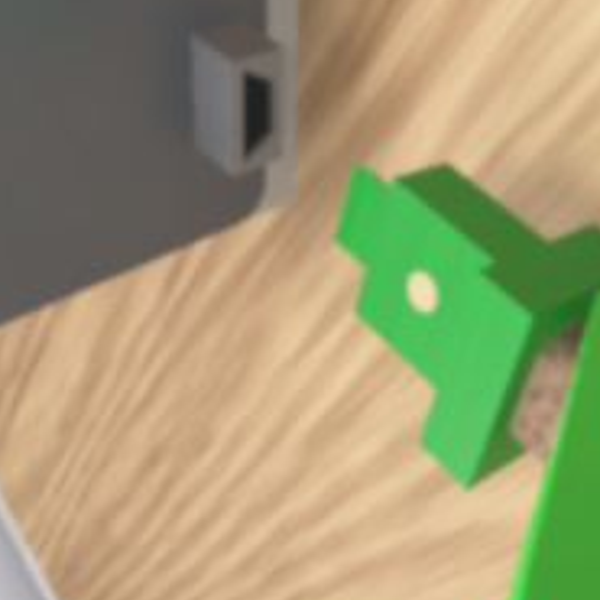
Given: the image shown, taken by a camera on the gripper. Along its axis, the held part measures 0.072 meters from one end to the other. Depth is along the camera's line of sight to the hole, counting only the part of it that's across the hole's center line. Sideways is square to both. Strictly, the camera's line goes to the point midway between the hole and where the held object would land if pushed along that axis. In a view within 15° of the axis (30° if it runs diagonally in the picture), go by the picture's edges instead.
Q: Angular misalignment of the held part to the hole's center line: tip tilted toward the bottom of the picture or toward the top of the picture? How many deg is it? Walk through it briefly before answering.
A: Tip at (354, 197)
30 mm back along its center line: (489, 313)
If it were straight, that would be at (491, 298)
The difference has a component of 14.3 px toward the bottom of the picture
At about 7.37 px/mm, that's 14.3 / 7.37 = 1.9 mm
Its back end leans asin(1.9 / 30) = 4° that way, so its tip points toward the top of the picture
=> 4° up
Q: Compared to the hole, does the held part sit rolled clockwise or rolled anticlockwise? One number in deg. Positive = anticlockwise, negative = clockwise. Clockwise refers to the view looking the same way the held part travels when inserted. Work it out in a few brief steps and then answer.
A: Across its tip, its midline runs from (344, 233) to (364, 160)
Matched to the hole, that would run from (349, 231) to (358, 162)
So it's rolled about 9° clockwise
=> -9
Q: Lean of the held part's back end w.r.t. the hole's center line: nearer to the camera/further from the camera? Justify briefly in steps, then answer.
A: Tip at (354, 197)
30 mm back along its center line: (489, 313)
If it were straight, that would be at (491, 298)
The difference has a component of 7.6 px further from the camera
At about 3.56 px/mm, that's 7.6 / 3.56 = 2.1 mm
Its back end leans asin(2.1 / 30) = 4° that way, so its tip points nearer to the camera
=> further
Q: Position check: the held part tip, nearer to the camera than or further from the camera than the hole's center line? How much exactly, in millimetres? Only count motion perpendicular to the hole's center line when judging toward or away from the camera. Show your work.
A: Tip at (354, 197), hole at (258, 112)
Gap along the axis ≈ 29.0 mm
Pushed straight in, it lands at (242, 116)
Its miss has a component of 9.9 px nearer to the camera
Scale that way ≈ 4.35 px/mm
Offset = 9.9 / 4.35 = 2.3 mm
=> 2.3 mm nearer
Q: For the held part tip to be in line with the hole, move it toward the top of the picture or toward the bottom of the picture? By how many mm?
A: 2.0 mm up
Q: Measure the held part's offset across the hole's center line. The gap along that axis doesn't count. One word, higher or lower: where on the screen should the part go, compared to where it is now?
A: higher
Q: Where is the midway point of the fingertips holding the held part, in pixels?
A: (592, 396)
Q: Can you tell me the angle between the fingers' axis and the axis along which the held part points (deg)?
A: 52
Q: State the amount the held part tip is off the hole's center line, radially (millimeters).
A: 3.1
